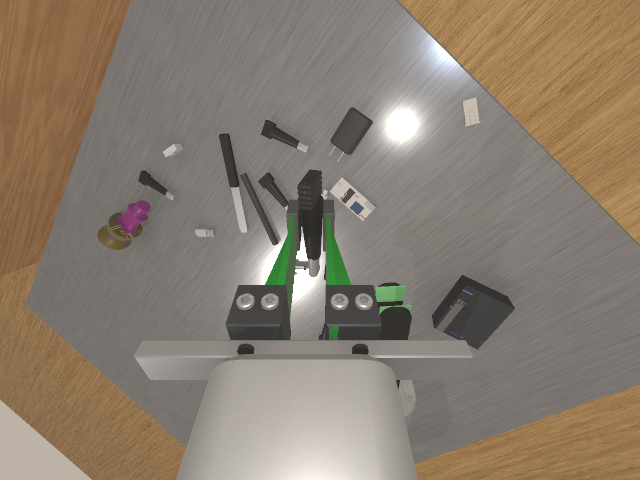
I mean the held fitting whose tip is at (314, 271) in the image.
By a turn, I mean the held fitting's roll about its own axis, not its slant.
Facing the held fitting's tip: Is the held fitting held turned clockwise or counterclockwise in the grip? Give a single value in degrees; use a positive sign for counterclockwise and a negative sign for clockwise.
16
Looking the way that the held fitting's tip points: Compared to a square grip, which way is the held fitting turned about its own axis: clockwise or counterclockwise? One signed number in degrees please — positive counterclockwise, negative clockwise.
-16
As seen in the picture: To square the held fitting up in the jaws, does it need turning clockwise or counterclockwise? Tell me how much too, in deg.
Counterclockwise, 16°
